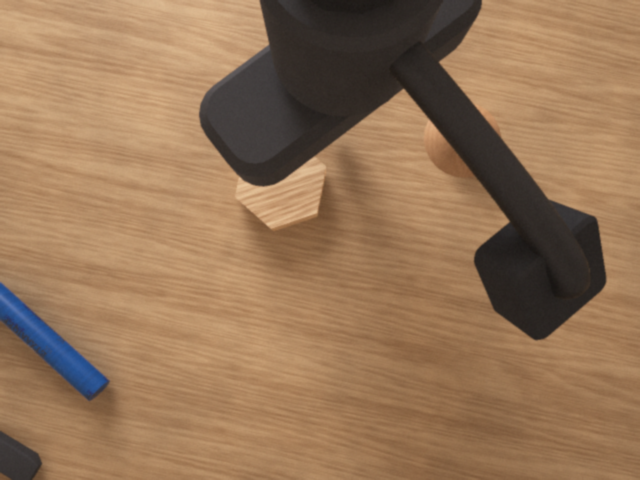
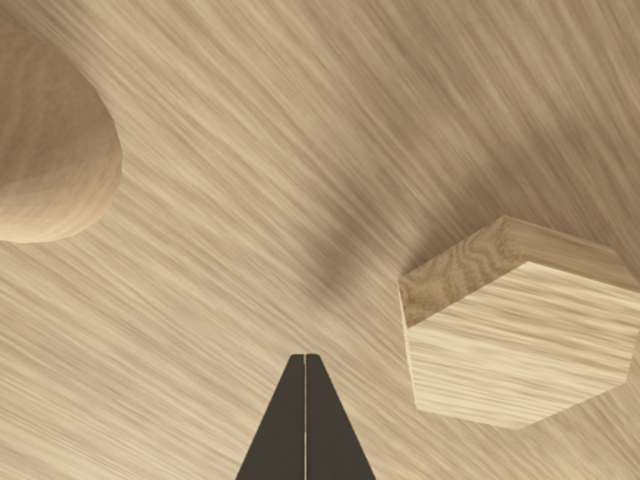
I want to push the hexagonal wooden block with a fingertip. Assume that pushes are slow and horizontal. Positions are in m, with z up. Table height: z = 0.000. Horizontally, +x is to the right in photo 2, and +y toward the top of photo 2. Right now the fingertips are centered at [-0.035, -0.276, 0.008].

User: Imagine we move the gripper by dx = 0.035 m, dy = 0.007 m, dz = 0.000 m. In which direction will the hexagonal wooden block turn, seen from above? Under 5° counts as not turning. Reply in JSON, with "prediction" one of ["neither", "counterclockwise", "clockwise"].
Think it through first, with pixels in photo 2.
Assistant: The push goes from [305, 358] to [437, 338].
In photo 2, it goes mostly right.
The center of mass is at [511, 331].
The push's line passes through the center of mass.
Pushing right, through the center of mass, slides it with almost no turn.
Answer: {"prediction": "neither"}
